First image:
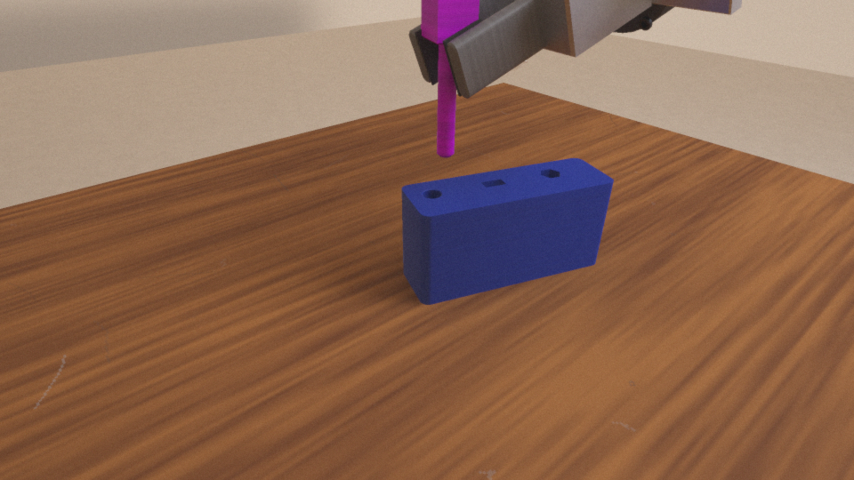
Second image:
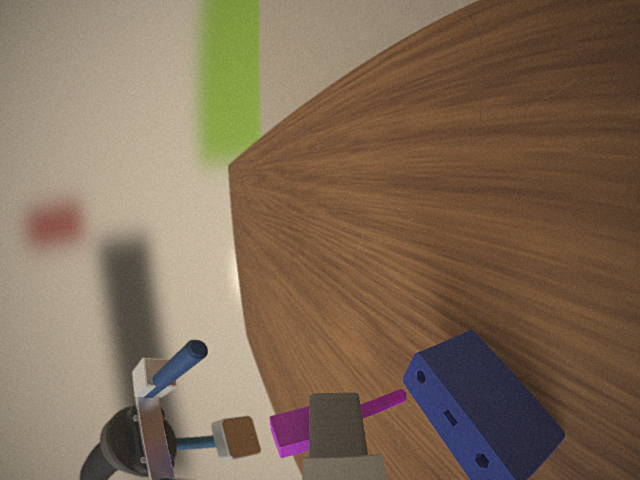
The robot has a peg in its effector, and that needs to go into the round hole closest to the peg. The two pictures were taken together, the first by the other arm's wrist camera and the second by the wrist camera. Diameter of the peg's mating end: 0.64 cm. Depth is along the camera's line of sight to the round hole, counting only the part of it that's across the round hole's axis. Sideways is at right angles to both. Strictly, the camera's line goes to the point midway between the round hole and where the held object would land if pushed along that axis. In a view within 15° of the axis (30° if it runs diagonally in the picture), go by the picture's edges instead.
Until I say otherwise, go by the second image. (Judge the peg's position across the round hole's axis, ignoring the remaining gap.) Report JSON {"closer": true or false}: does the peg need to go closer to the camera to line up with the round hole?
{"closer": false}
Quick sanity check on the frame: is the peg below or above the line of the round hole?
Below
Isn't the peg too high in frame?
No
